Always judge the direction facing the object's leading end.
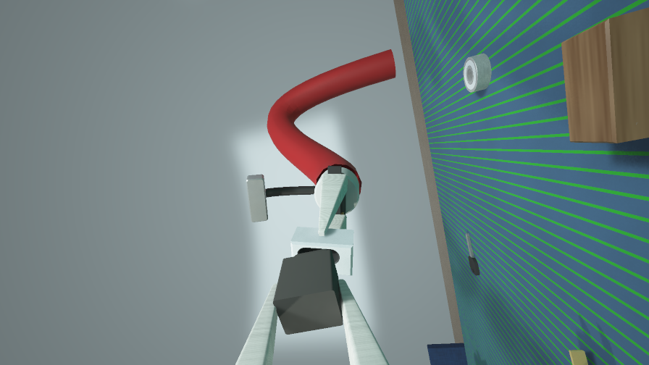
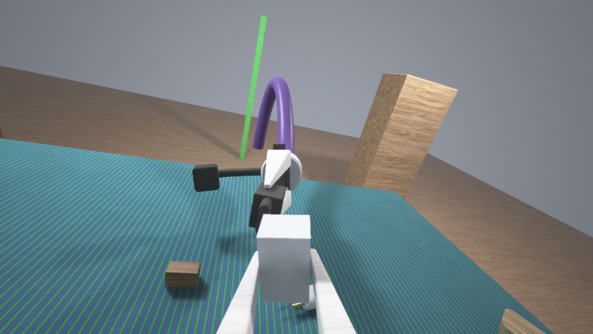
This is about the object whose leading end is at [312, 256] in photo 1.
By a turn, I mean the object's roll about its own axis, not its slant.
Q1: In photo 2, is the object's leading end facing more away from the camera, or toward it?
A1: toward
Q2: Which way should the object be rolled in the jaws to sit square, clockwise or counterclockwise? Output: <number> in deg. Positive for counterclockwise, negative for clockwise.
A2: 11.9
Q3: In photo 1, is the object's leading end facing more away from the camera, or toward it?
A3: away
